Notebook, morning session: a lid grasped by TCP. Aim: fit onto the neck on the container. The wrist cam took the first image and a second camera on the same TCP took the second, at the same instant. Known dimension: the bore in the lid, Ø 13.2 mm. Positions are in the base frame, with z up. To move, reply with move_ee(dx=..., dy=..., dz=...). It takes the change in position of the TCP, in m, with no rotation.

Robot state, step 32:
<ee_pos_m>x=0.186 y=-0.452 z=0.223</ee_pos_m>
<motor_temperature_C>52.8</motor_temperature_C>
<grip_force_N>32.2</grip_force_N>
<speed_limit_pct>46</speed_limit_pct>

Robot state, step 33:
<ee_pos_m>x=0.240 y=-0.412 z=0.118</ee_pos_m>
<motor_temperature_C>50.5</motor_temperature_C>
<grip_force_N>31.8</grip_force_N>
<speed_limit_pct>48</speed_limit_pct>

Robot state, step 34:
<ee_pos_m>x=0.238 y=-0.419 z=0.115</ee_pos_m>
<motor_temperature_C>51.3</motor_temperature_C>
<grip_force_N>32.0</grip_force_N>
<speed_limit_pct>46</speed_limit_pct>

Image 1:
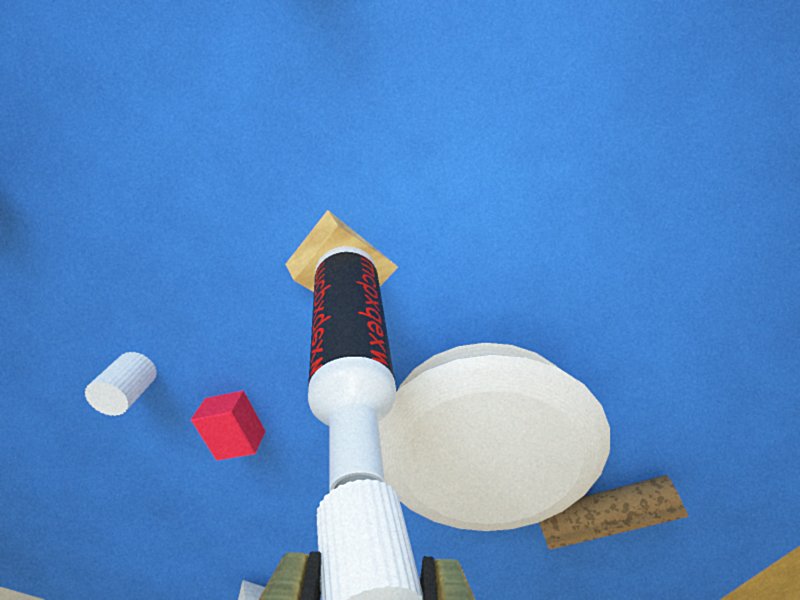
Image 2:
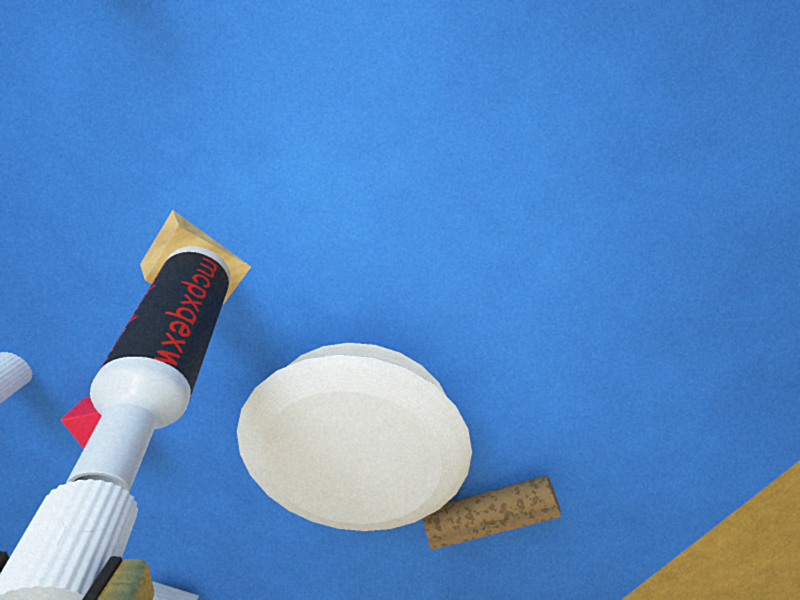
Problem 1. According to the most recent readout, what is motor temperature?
51.3 C
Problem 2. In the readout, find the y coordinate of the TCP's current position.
-0.419 m
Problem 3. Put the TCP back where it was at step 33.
move_ee(dx=0.002, dy=0.007, dz=0.003)
